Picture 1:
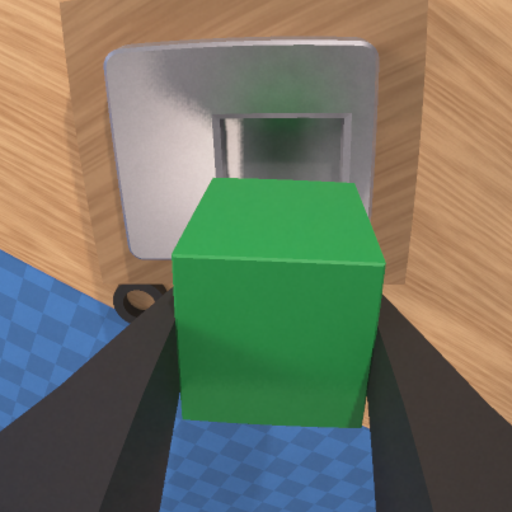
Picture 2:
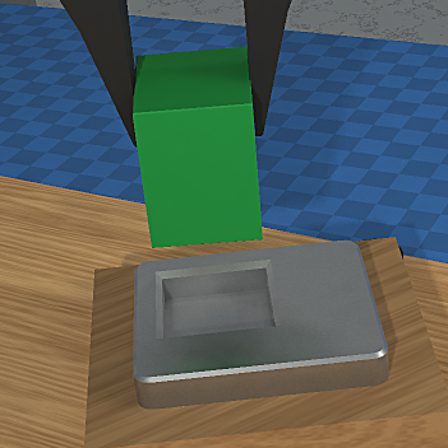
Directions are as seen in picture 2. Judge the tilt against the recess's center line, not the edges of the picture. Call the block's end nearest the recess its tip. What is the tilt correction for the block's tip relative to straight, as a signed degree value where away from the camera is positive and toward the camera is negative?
-6°
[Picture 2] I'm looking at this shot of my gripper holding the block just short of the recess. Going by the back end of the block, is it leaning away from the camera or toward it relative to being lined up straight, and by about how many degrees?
Toward the camera, 6°
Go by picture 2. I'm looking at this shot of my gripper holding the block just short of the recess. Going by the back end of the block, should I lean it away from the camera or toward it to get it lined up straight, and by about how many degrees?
Away from the camera, 6°
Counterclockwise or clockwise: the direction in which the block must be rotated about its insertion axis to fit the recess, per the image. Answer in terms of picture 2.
counterclockwise
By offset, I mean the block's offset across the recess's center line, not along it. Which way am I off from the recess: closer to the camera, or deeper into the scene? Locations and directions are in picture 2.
Deeper into the scene.
